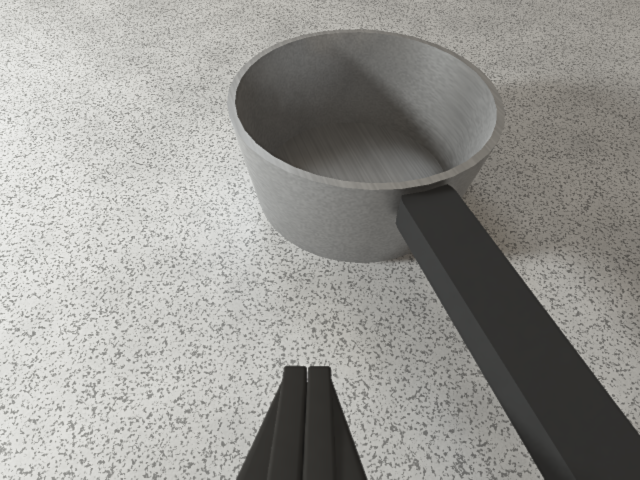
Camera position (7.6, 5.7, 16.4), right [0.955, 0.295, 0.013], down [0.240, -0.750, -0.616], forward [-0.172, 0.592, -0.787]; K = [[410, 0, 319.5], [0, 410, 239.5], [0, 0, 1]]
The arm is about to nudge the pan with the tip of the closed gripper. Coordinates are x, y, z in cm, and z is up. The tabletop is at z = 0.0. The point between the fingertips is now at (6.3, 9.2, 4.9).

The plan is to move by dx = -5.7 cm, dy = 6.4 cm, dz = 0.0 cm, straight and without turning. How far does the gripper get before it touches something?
All the way
